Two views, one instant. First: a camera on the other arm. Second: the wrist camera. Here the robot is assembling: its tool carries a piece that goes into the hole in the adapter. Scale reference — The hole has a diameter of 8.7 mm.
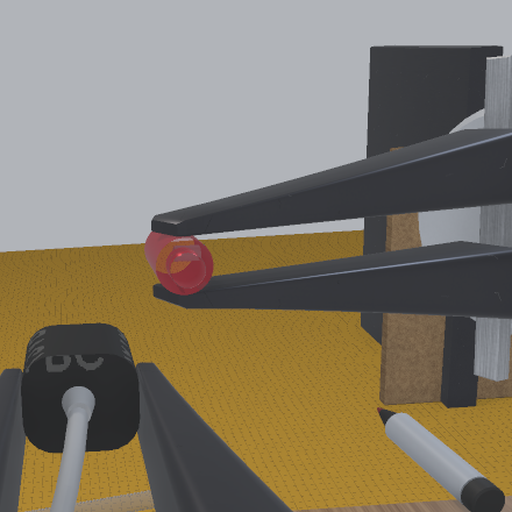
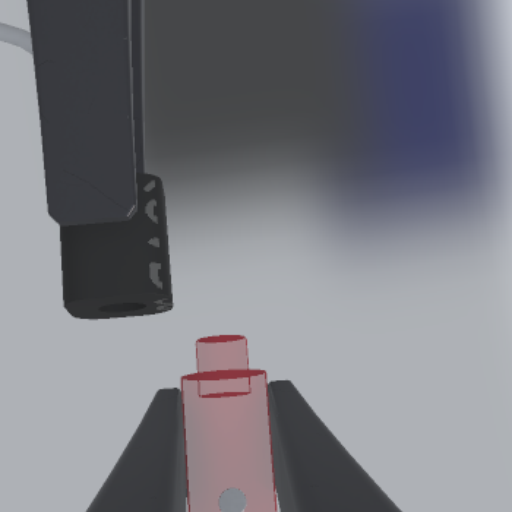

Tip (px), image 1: [188, 270]
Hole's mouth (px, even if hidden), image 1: [76, 365]
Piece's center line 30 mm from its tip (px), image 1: [170, 250]
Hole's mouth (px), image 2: [122, 307]
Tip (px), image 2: [221, 338]
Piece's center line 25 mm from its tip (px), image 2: [232, 507]
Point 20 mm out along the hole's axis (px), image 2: [129, 420]
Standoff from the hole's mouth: 10.8 mm
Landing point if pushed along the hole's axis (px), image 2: [215, 270]
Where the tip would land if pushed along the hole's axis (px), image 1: [196, 281]
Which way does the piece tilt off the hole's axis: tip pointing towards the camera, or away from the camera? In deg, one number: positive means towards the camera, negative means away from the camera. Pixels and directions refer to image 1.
1.1
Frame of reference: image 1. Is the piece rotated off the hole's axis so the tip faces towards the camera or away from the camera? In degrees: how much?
Towards, 1.1 degrees
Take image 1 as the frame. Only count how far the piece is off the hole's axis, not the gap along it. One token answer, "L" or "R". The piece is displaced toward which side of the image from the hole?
R
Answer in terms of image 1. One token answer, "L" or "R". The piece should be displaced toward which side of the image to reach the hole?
L
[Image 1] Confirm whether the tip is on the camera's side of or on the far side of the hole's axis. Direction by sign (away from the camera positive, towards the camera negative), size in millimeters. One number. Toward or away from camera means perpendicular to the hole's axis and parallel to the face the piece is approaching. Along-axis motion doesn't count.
-8.8
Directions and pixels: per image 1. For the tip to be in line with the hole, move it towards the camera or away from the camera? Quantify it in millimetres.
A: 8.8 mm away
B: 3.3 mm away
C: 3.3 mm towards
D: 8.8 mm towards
A
